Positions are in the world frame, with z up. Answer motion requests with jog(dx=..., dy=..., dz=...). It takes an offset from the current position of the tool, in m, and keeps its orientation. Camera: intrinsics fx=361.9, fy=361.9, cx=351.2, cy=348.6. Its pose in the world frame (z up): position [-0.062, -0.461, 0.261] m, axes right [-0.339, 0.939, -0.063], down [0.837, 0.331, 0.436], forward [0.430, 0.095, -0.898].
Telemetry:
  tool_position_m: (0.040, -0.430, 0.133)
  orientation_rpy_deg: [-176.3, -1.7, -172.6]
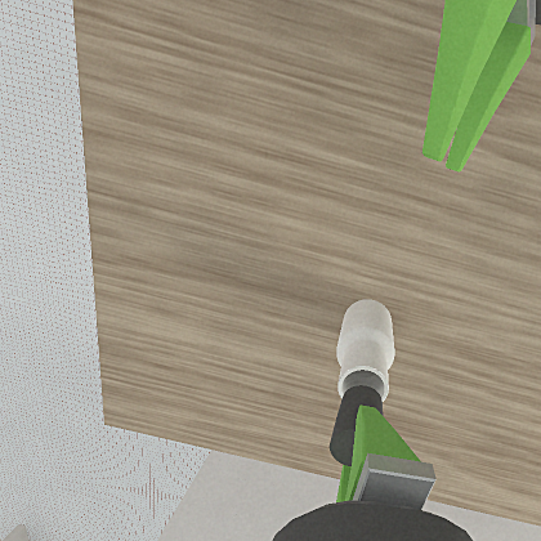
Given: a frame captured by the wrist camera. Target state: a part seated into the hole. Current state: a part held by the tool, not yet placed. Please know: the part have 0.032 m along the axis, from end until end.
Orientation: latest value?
[-176.3, -1.7, -172.6]
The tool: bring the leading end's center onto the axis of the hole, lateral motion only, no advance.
jog(dx=0.000, dy=0.000, dz=0.000)
